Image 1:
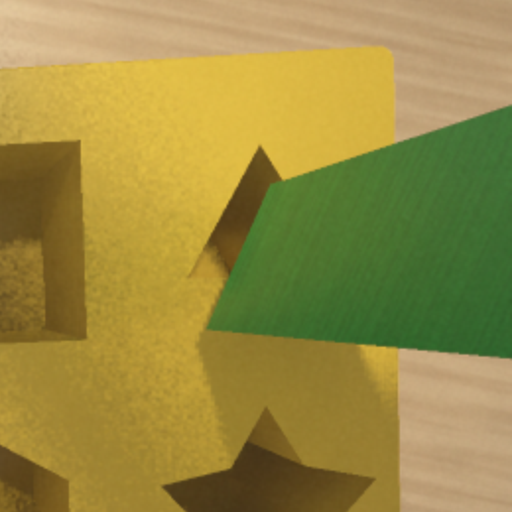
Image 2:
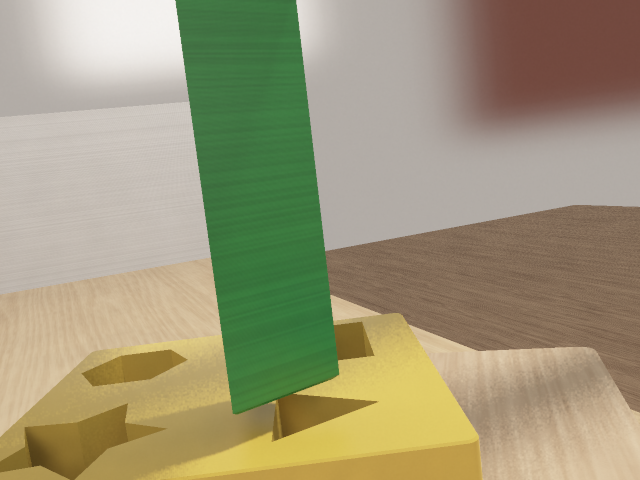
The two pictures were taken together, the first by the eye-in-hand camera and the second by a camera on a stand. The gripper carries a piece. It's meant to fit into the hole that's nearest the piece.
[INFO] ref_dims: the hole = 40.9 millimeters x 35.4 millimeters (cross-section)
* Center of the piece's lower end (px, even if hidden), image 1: (277,275)
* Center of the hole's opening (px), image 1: (262,231)
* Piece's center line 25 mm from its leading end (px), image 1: (329,271)
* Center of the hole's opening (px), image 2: (309,410)
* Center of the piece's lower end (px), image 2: (270,388)
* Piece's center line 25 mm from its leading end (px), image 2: (260,315)
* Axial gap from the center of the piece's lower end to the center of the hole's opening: 9.2 mm
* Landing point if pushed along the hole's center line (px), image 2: (273,414)
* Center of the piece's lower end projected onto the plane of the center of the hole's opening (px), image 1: (261,276)

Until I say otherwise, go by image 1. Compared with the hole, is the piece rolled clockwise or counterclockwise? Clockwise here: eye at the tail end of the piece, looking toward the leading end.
Counterclockwise

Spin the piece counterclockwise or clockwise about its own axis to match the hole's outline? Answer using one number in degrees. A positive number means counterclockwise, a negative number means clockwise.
-5

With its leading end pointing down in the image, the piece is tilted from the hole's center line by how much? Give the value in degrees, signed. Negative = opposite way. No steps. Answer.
0

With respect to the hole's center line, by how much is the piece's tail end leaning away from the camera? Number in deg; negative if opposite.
0

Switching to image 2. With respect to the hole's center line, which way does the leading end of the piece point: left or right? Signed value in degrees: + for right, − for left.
0
